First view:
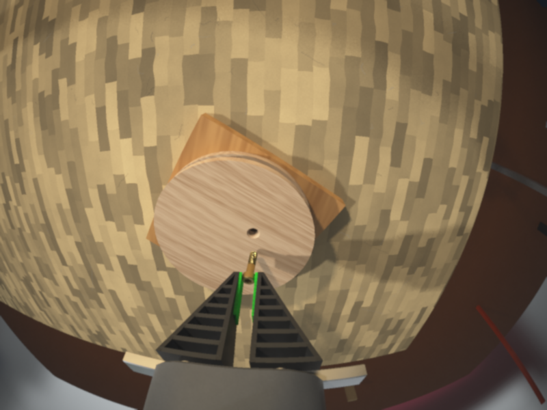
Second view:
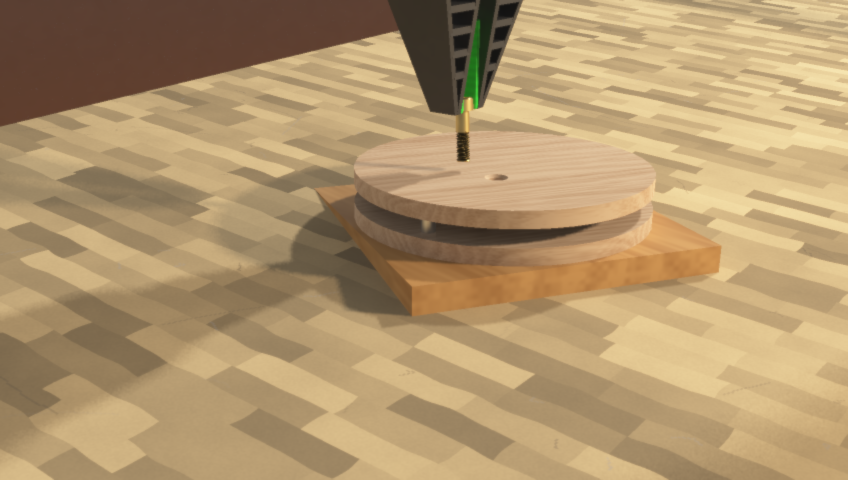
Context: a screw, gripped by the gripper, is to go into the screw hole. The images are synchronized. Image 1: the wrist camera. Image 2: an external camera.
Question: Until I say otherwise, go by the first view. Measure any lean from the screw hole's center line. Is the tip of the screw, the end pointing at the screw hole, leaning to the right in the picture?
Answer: Yes

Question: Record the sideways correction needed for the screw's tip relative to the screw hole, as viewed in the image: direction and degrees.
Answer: Left, 4.2°

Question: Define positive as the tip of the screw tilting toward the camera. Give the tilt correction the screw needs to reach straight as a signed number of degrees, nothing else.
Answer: -7.2

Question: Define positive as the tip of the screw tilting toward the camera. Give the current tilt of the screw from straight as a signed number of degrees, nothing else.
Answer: 7.2

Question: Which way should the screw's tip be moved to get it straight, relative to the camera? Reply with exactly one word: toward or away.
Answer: away

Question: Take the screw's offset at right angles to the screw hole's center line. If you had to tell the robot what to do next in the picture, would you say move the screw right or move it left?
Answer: I'd say move it left.

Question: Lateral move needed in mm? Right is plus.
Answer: -1.9 mm

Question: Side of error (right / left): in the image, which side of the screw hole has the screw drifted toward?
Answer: Right

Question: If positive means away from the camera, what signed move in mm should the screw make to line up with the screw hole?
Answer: -13.6 mm

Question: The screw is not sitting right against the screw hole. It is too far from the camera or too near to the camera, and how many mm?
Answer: Too far from the camera, by 13.6 mm.

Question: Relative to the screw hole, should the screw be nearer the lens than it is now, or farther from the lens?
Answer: Nearer
